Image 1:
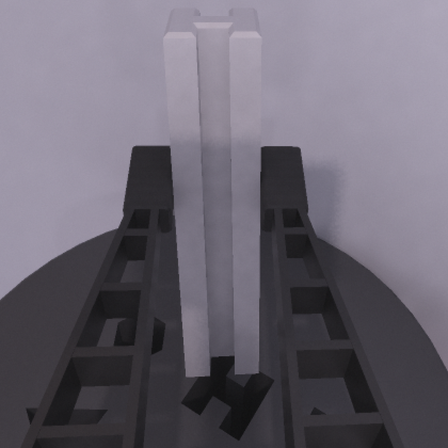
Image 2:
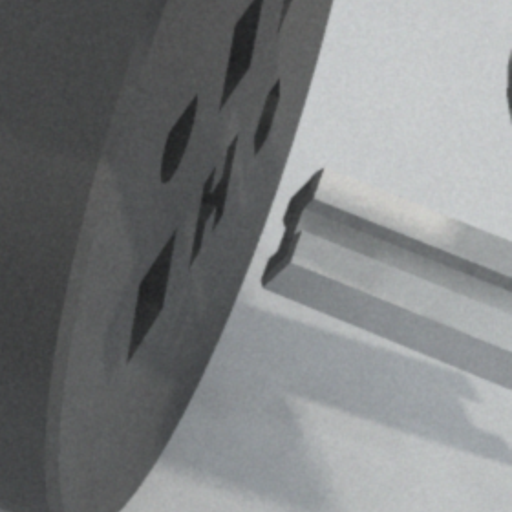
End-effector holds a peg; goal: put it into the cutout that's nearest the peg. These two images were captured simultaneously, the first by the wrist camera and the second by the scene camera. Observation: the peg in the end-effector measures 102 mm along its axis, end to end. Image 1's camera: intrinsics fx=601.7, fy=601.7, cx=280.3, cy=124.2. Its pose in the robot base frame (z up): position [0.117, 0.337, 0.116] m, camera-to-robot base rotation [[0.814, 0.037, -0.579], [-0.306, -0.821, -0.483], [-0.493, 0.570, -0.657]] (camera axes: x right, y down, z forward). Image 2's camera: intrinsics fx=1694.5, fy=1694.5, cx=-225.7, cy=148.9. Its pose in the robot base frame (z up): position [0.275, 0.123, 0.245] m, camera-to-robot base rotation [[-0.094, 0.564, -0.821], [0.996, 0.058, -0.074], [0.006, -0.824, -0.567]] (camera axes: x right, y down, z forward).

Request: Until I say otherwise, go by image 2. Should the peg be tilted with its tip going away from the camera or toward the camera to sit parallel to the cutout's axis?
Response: away

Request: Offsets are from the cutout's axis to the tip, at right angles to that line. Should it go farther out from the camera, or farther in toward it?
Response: Farther in toward the camera, 6.9 mm.

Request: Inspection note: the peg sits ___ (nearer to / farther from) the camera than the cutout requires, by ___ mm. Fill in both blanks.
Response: Farther from, 6.9 mm

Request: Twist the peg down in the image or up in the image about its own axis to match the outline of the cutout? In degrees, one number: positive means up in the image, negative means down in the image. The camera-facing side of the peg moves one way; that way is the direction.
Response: +34

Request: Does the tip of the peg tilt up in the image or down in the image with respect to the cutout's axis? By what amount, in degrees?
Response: up, 5 degrees

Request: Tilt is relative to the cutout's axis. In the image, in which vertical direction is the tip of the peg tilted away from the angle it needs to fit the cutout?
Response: Up

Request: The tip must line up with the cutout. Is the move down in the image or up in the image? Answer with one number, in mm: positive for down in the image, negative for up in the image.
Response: -0.6
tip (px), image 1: [222, 349]
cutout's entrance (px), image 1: [228, 391]
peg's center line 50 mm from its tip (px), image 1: [218, 211]
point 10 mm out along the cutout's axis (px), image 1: [229, 377]
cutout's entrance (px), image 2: [213, 200]
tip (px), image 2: [287, 226]
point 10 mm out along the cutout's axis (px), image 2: [263, 216]
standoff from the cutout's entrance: 14.0 mm
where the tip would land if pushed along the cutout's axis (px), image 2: [218, 204]
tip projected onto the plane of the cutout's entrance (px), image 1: [222, 370]
